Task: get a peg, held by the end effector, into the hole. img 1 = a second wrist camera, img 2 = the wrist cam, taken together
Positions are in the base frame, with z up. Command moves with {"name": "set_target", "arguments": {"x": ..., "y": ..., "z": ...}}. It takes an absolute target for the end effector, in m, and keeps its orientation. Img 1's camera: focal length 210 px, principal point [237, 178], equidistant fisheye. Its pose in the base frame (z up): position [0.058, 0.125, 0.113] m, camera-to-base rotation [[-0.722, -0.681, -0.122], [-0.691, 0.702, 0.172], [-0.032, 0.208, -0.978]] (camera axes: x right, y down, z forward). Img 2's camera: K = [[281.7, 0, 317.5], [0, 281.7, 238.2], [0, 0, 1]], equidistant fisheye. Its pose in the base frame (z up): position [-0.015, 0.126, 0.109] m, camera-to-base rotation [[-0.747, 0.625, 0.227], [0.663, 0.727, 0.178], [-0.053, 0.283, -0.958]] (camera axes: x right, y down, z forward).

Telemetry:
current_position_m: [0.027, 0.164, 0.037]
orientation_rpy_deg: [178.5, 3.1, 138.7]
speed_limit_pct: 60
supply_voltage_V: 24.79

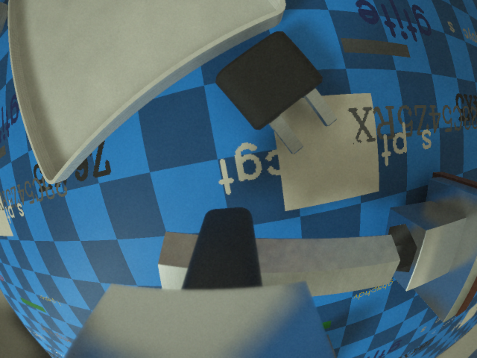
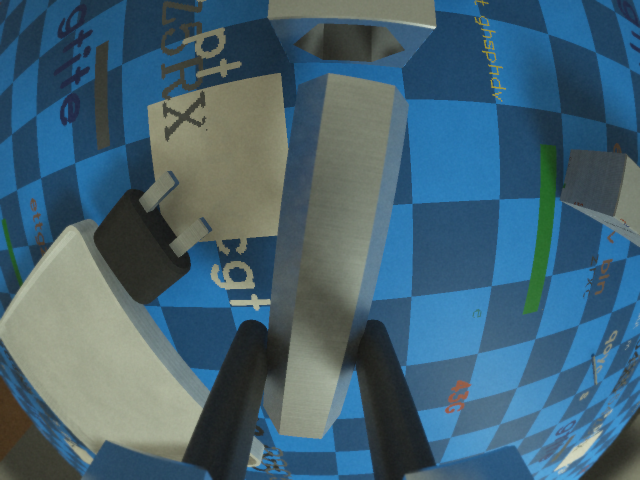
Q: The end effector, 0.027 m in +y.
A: {"name": "set_target", "arguments": {"x": 0.027, "y": 0.191, "z": 0.037}}
